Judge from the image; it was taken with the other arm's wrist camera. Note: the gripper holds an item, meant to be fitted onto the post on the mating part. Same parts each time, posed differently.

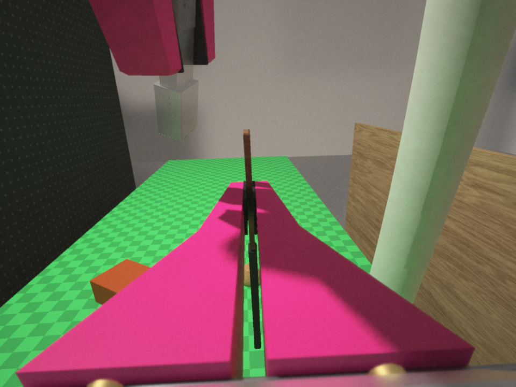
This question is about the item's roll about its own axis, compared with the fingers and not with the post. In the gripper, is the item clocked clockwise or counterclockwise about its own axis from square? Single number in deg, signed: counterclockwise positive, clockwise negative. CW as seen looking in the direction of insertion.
1
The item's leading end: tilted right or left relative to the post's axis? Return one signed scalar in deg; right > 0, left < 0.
-10
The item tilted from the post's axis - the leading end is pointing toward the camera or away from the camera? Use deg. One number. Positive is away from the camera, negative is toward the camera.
12
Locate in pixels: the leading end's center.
(178, 129)
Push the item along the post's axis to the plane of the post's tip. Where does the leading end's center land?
(179, 135)

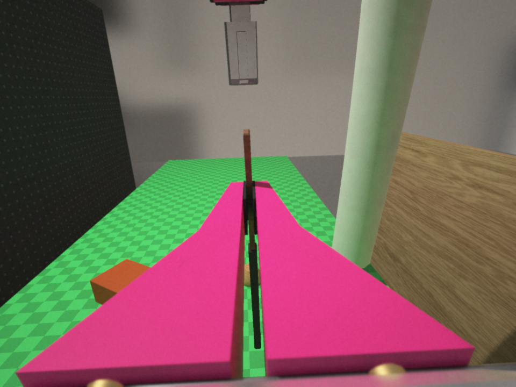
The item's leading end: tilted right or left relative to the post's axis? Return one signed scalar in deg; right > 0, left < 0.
0
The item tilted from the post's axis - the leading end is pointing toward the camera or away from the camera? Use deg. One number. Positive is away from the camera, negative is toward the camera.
0
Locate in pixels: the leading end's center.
(243, 81)
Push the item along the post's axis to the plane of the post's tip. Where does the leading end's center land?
(246, 131)
